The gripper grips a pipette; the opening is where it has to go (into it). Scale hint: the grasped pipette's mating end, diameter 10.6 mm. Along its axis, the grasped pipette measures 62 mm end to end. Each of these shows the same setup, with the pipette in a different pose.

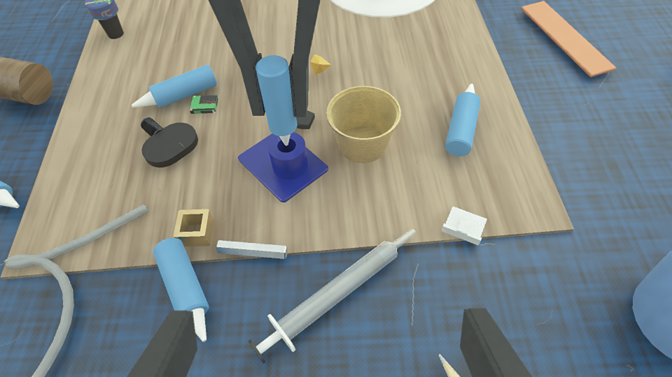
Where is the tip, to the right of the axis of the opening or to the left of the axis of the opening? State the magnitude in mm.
0.0 mm
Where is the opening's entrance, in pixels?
(286,145)

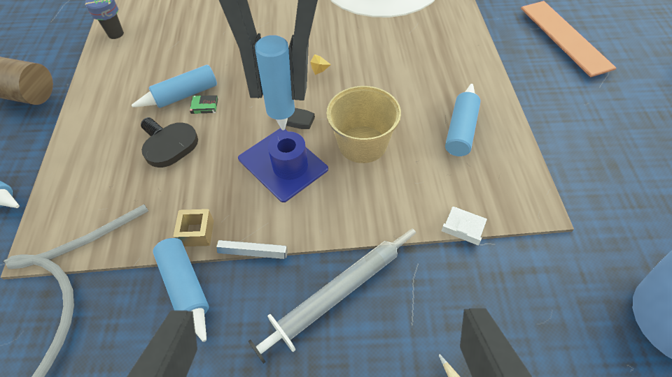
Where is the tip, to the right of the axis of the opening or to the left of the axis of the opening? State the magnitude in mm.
Left, 0.2 mm
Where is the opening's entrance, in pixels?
(286,145)

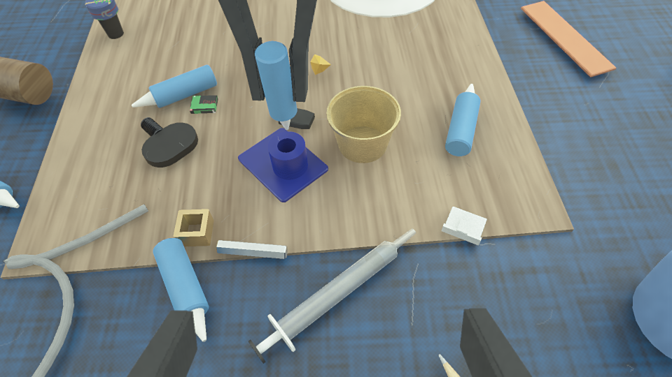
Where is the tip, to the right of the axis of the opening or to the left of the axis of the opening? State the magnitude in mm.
Right, 2.0 mm
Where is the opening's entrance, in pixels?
(286,145)

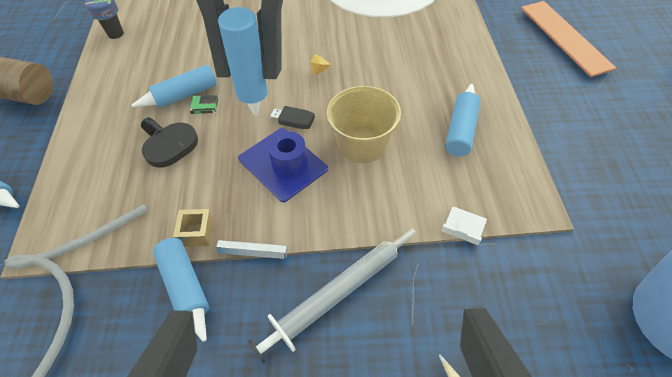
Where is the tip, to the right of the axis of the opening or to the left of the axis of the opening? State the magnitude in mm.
Left, 13.6 mm
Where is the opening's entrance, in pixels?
(286,145)

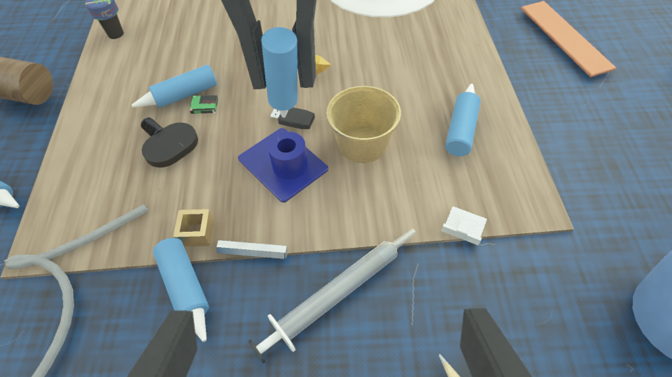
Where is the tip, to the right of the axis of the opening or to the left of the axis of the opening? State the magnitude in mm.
Right, 1.5 mm
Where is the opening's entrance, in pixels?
(286,145)

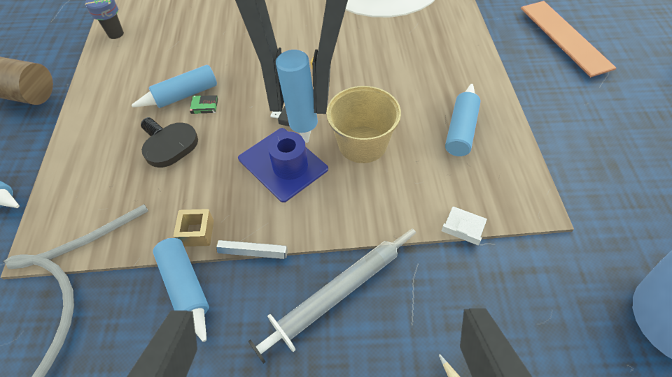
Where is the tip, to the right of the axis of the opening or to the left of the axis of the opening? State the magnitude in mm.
Right, 12.7 mm
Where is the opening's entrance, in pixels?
(286,145)
